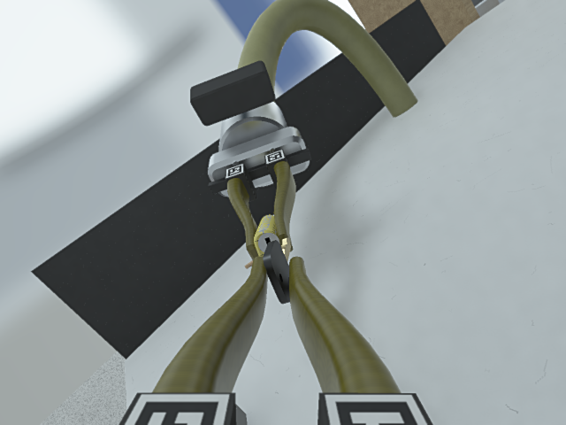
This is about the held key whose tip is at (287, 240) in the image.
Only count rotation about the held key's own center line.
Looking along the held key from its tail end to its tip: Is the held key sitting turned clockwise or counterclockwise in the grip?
Counterclockwise

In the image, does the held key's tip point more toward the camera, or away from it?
Away
